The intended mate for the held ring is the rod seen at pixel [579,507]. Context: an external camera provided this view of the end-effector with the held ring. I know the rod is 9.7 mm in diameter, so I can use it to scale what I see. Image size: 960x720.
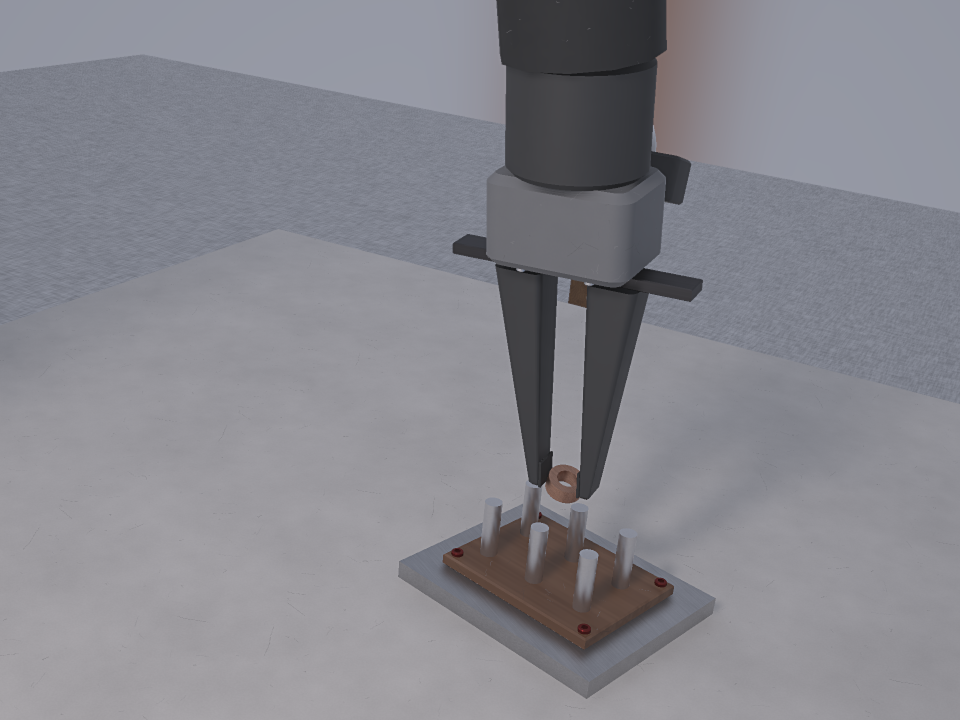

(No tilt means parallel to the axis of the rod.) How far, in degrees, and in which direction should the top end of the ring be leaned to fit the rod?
10° to the left

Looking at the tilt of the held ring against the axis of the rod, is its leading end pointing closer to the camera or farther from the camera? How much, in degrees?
Farther, 17°

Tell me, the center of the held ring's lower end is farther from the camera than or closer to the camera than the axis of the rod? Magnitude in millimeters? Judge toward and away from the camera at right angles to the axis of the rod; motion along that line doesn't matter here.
Closer, 30.9 mm

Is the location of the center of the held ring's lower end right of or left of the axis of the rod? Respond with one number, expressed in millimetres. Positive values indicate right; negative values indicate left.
-10.0

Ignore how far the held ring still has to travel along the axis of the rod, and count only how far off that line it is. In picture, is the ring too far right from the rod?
No
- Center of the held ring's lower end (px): (563, 489)
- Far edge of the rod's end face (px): (580, 503)
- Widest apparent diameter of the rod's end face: 18 px
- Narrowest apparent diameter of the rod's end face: 9 px
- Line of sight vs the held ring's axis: 45°
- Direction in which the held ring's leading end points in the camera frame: [-0.21, 0.73, 0.65]
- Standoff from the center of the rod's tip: 26.5 mm
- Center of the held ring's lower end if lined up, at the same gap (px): (585, 464)
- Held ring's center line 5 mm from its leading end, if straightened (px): (564, 480)
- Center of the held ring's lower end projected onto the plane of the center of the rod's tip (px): (557, 533)
